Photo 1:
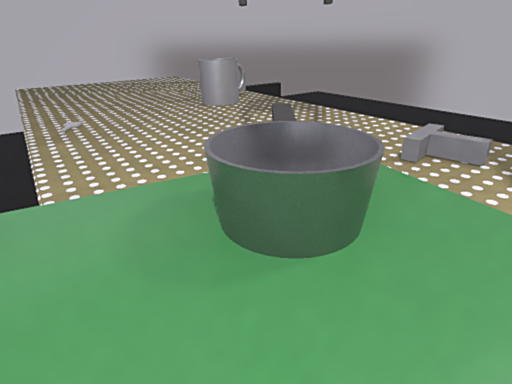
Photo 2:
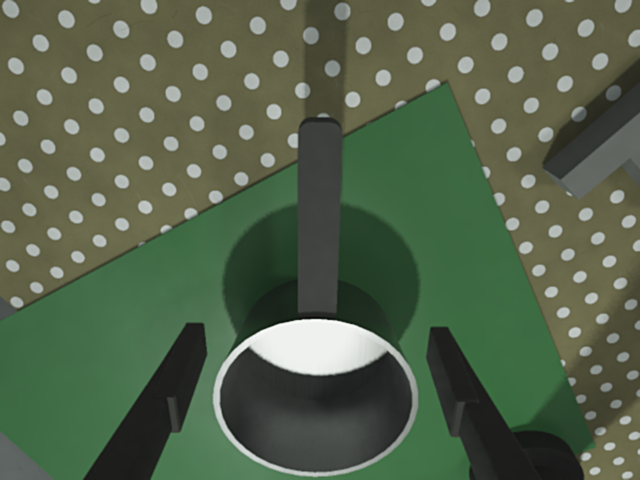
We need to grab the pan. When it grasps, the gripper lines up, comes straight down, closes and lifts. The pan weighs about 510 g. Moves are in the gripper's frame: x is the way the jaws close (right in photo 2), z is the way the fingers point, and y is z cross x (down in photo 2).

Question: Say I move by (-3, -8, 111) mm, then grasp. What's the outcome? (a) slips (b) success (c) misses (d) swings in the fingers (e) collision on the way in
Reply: d

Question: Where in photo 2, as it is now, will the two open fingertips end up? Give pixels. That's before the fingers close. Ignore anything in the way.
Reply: (245, 200) and (381, 202)

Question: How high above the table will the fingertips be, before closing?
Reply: 49 mm

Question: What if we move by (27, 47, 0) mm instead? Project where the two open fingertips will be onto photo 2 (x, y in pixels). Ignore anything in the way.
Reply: (289, 443) and (485, 446)

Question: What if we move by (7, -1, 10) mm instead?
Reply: (232, 318) and (441, 322)

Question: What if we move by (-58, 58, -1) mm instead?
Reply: (67, 463) and (259, 466)

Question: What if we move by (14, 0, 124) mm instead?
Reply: (280, 206) and (408, 208)

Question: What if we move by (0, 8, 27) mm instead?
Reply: (223, 313) and (411, 316)
